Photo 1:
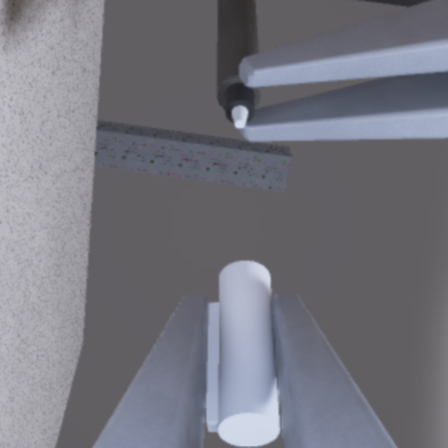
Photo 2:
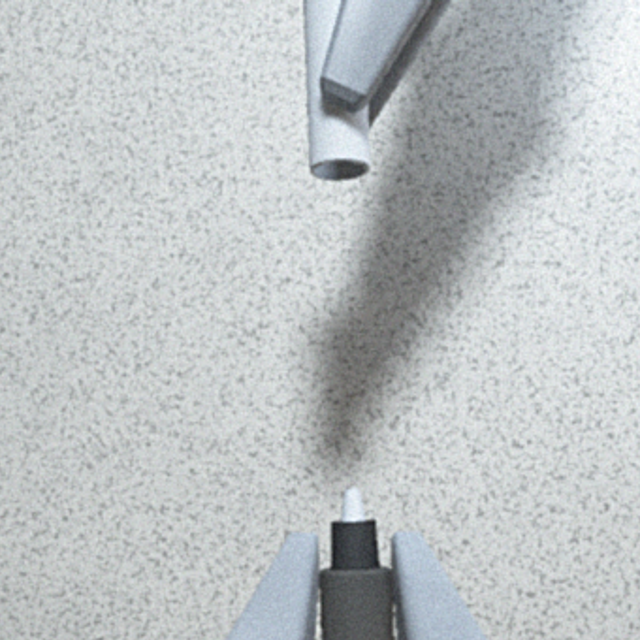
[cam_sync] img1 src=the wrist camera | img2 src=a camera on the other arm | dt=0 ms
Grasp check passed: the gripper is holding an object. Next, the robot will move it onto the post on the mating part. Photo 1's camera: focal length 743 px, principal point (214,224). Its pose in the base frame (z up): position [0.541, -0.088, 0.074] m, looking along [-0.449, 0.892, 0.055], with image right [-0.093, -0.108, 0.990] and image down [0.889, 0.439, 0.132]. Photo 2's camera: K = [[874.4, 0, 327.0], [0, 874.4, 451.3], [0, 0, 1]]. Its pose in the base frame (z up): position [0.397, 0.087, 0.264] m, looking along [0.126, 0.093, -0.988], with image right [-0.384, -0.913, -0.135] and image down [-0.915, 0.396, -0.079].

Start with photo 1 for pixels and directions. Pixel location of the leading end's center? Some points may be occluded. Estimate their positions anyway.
(244,277)

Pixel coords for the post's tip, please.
(240,124)

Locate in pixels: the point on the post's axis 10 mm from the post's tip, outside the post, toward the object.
(240,143)

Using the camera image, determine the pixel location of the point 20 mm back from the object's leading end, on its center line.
(246,343)

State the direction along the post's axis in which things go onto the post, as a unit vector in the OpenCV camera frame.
[0.01, -0.68, 0.74]

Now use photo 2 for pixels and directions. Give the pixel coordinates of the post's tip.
(352,488)

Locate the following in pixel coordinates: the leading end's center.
(339,171)

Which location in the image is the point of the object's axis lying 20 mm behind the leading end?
(336,74)

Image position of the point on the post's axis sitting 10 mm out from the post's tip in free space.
(350,439)

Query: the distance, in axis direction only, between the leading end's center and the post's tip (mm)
64.6

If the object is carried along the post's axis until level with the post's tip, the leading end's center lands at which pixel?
(352,488)

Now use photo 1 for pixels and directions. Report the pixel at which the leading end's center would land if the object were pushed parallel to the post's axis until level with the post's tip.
(240,124)
